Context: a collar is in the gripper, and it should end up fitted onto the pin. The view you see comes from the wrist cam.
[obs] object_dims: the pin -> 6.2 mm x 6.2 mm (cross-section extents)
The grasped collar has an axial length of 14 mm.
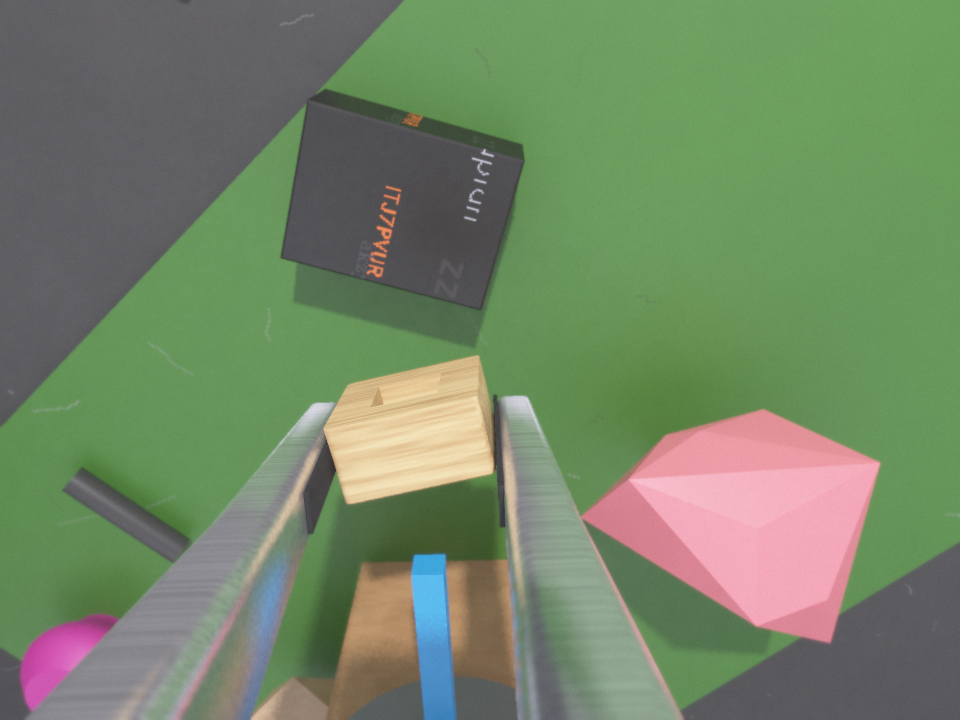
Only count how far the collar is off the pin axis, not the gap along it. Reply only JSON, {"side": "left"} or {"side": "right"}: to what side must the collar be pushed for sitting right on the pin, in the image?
{"side": "left"}

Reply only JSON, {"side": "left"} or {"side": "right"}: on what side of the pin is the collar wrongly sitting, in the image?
{"side": "right"}

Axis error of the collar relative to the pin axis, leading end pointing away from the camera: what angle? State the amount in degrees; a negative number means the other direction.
-10

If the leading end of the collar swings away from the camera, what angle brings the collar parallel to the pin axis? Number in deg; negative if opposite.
+10

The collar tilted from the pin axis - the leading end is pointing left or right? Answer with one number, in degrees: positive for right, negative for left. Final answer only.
+10

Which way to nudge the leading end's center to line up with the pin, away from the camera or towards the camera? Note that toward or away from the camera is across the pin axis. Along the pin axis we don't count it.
towards

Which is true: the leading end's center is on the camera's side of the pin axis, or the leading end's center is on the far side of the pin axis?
far side

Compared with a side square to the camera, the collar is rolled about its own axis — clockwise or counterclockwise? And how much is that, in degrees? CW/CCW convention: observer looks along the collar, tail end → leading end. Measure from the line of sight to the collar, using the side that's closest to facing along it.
10 degrees clockwise

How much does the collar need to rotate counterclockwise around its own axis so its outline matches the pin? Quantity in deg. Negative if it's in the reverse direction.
-2

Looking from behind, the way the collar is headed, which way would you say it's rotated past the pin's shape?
Counterclockwise.

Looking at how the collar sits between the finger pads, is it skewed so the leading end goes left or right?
right
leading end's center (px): (426, 460)
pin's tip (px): (428, 564)
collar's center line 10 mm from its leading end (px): (412, 411)
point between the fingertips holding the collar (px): (421, 413)
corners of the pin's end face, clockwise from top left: (414, 555), (445, 554), (443, 574), (411, 575)
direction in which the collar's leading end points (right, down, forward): [0.23, 0.94, 0.27]
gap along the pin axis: 20.7 mm
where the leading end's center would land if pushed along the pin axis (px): (432, 548)
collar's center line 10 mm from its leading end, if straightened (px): (422, 414)
